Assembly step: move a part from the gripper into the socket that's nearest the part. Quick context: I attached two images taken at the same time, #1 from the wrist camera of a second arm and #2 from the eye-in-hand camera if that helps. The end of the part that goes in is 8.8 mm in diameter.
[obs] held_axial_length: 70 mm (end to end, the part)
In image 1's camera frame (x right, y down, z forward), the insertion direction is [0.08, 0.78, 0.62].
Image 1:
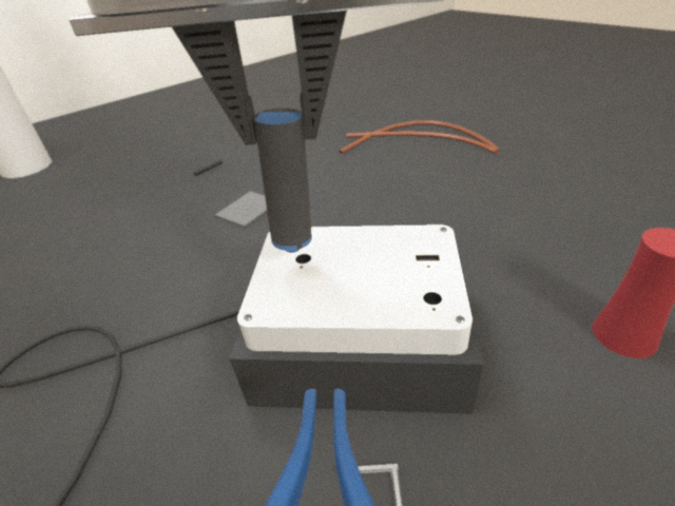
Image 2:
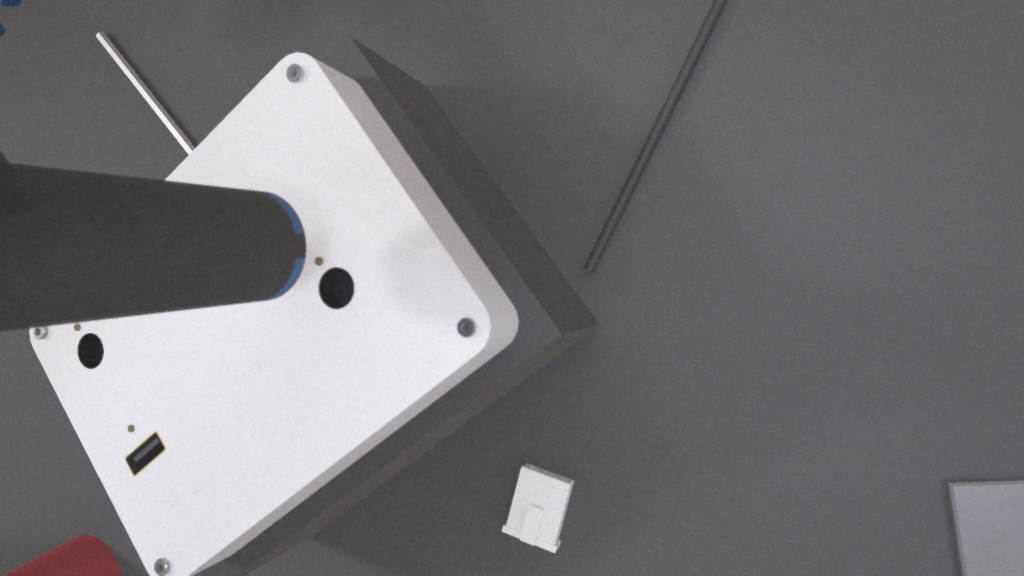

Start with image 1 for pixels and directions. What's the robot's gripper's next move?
Tilt the part's back end 3.6 degrees to the left, pivoting on its tip. Shift the part 0.5 cm to the right and 0.8 cm away from the viewer. Then slide it straight in.
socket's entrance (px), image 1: (303, 258)
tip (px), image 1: (292, 248)
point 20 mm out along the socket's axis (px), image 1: (298, 229)
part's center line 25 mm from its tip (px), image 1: (288, 207)
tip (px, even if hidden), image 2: (281, 246)
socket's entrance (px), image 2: (336, 288)
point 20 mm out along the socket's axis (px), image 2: (275, 287)
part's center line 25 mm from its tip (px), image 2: (180, 246)
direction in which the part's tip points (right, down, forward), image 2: [0.34, -0.06, 0.94]
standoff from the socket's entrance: 1.4 cm
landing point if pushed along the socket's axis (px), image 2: (324, 250)
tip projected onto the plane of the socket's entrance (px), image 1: (296, 268)
